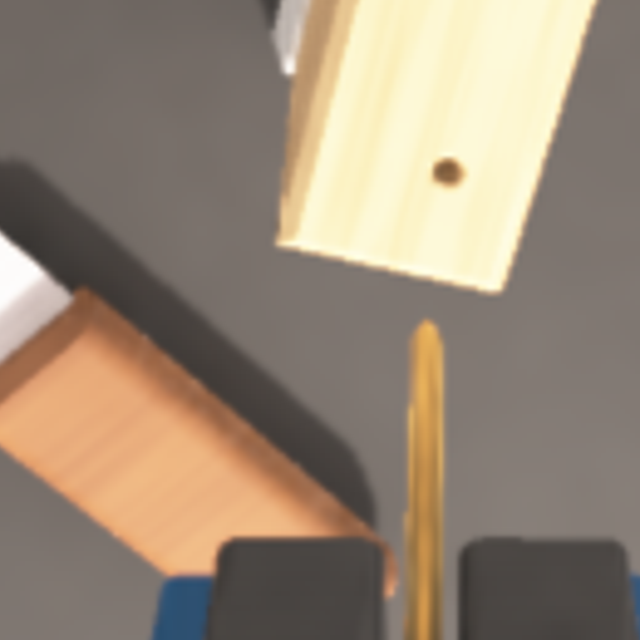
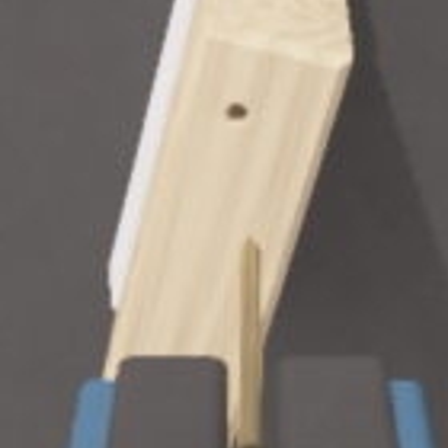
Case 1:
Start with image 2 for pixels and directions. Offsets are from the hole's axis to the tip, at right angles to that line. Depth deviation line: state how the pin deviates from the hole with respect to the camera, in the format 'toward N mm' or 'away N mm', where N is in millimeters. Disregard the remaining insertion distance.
away 2.2 mm

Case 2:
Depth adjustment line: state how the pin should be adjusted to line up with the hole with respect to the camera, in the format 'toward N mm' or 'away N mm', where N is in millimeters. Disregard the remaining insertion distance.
toward 2.2 mm

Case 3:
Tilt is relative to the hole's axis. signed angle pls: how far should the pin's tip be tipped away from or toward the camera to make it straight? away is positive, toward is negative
+2°

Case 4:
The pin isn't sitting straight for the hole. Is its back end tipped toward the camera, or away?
Away

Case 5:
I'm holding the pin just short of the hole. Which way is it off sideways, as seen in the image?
Right.

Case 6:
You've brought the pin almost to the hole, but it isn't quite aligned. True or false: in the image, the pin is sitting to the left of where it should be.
False

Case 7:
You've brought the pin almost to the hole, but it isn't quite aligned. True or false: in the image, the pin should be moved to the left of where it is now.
True
